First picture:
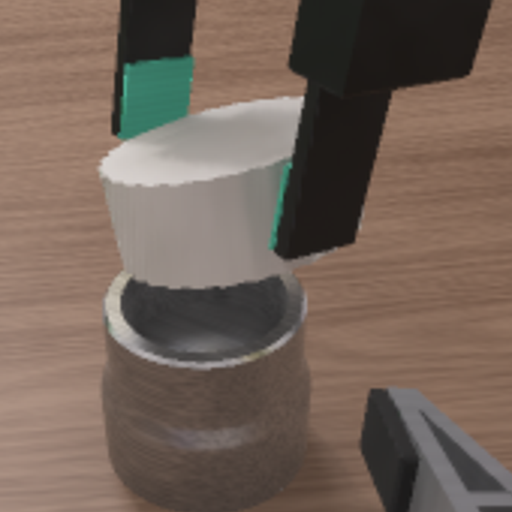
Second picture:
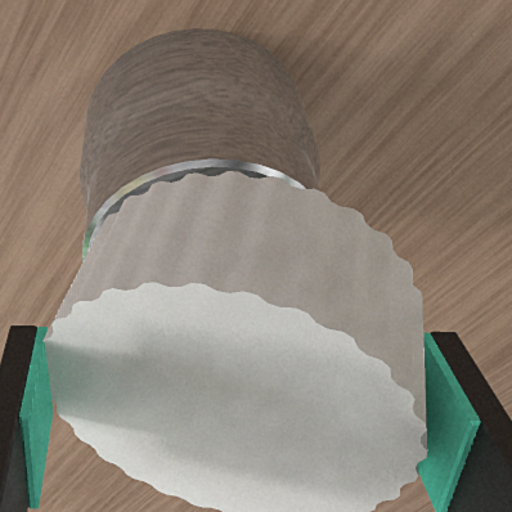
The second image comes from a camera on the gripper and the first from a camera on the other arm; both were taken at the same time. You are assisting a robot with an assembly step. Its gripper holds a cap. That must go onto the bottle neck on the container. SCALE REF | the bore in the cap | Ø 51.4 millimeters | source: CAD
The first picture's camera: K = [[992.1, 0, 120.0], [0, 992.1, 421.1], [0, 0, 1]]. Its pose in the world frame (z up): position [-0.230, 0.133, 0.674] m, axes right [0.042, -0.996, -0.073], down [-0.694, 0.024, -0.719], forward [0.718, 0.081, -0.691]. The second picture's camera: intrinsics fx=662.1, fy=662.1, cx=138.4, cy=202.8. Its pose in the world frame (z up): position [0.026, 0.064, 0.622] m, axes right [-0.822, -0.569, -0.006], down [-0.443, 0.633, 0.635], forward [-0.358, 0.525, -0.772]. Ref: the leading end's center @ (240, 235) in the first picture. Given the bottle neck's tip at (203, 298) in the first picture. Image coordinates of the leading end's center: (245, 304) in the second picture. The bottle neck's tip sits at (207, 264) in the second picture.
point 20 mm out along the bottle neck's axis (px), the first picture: (202, 227)
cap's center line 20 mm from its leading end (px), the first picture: (224, 150)
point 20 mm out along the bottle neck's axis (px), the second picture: (216, 346)
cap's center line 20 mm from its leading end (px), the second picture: (221, 403)
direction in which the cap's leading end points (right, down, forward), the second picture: [0.29, -0.62, 0.73]
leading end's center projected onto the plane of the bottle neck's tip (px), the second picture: (234, 236)
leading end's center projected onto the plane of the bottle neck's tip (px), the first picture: (240, 295)
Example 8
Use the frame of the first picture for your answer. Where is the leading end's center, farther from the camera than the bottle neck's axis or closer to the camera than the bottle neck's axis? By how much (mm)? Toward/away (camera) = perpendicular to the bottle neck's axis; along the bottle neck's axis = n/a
farther, 0.7 mm
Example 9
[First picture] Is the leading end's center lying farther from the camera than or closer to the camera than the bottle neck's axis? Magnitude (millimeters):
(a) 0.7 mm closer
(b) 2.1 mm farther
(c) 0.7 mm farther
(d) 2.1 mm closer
c
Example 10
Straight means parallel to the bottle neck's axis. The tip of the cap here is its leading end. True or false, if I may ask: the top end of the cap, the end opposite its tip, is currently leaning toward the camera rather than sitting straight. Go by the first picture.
False
